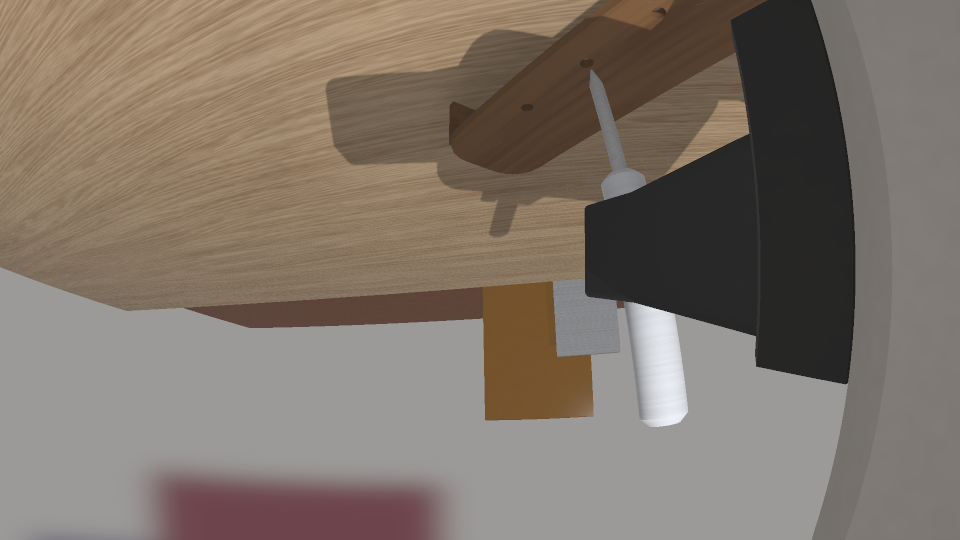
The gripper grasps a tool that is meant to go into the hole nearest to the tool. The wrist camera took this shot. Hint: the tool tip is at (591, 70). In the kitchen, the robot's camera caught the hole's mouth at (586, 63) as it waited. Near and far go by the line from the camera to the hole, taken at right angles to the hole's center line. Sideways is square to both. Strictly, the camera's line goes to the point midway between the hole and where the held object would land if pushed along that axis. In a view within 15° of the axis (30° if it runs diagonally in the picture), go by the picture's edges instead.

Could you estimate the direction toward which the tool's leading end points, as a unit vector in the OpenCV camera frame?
[-0.09, -0.96, 0.28]

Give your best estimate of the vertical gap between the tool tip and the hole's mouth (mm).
7.1

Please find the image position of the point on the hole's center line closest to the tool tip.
(590, 79)

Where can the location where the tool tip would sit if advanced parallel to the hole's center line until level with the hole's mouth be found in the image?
(587, 53)

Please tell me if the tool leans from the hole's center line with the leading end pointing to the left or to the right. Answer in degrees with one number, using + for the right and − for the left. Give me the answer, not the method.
-4

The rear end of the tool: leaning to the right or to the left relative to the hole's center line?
Right

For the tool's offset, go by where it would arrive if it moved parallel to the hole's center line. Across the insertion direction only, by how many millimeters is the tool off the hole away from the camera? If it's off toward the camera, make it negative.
-4.1 mm

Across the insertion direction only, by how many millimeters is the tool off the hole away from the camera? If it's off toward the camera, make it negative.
-4.1 mm

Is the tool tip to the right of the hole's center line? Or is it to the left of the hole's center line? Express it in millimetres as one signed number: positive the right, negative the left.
0.9

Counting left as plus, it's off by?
-0.9 mm

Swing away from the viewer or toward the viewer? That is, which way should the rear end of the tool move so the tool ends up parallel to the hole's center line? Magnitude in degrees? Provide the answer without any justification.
3° toward

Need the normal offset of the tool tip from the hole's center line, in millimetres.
4.2
